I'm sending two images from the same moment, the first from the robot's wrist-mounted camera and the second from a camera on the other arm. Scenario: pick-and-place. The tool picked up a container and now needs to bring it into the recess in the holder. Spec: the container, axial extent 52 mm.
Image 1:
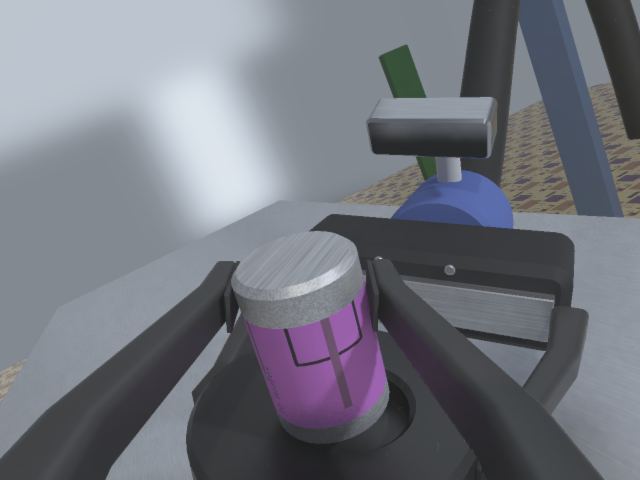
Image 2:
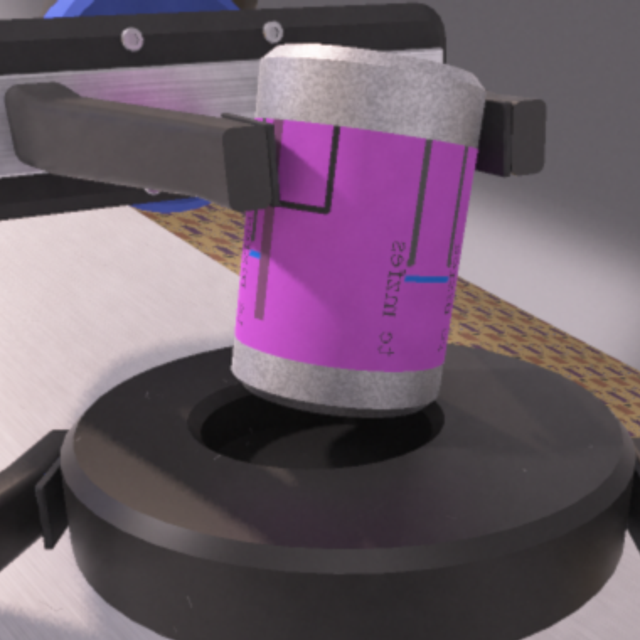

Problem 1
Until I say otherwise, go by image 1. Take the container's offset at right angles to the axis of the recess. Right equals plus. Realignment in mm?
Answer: 4 mm

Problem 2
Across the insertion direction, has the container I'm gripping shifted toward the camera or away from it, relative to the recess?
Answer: It has shifted toward the camera.

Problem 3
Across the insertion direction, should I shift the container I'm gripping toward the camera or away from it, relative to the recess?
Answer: I should shift it away from the camera.

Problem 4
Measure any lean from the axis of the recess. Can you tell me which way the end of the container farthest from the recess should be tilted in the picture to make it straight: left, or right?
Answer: Right

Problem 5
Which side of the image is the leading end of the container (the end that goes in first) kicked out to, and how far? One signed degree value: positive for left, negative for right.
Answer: -9°

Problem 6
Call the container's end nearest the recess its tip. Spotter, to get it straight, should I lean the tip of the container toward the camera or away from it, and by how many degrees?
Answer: Toward the camera, 3°

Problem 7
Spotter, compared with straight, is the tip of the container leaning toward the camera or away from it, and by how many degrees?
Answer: Away from the camera, 3°

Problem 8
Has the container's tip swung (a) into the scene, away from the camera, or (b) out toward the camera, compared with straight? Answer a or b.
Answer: a
